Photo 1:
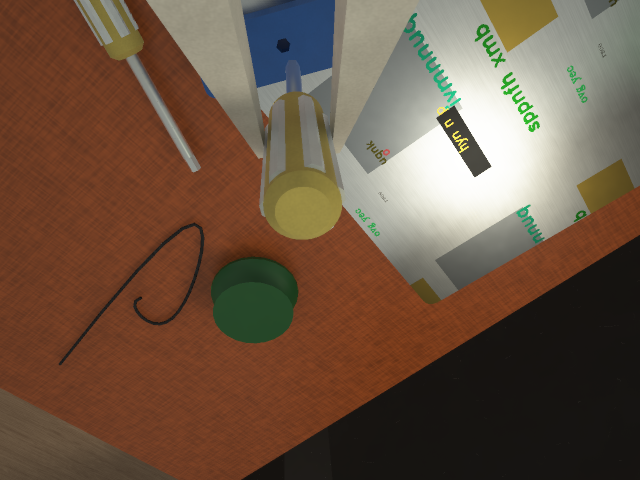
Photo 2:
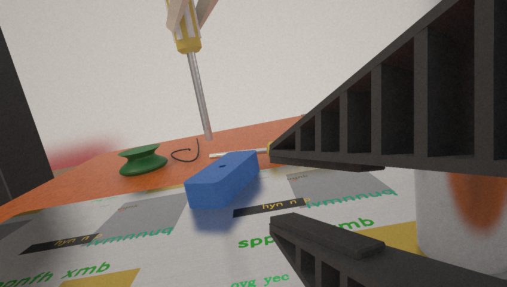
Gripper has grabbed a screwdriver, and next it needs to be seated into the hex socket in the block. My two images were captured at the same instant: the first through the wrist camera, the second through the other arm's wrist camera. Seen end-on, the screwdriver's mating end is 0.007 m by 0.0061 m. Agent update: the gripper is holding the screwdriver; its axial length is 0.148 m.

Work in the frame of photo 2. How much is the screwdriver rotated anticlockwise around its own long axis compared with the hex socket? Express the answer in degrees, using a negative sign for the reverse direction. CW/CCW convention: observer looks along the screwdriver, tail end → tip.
-12
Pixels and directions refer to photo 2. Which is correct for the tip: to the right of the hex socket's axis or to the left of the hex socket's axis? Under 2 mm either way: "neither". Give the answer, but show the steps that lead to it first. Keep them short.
Tip at (209, 139), hex socket at (222, 166)
Gap along the axis ≈ 26.4 mm
Pushed straight in, it lands at (215, 167)
Its miss has a component of 6.8 px to the left
Scale that way ≈ 1.1 px/mm
Offset = 6.8 / 1.1 = 6.2 mm
Answer: left
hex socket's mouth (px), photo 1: (283, 45)
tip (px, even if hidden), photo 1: (292, 66)
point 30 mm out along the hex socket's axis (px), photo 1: (283, 58)
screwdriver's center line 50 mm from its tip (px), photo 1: (294, 96)
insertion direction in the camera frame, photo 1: [-0.06, -0.54, 0.84]
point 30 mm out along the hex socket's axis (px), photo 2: (215, 134)
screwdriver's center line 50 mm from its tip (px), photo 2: (197, 83)
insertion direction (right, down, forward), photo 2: [0.17, 0.96, 0.22]
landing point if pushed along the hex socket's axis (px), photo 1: (291, 54)
